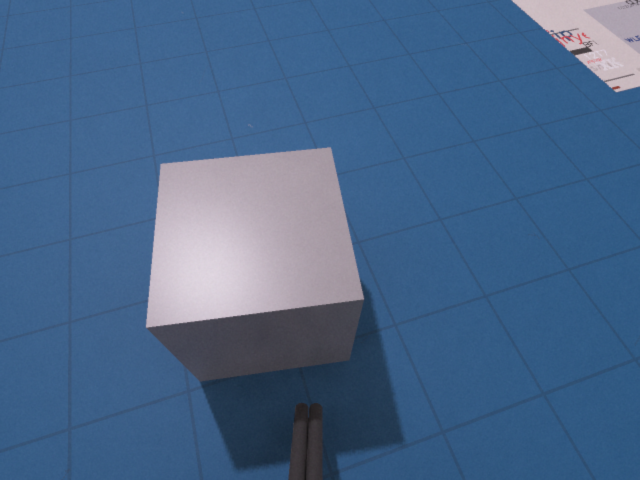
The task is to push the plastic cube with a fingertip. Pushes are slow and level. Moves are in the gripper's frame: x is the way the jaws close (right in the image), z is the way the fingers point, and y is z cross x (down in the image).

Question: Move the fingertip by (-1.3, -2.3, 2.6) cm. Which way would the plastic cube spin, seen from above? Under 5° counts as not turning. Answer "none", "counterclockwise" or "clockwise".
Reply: none
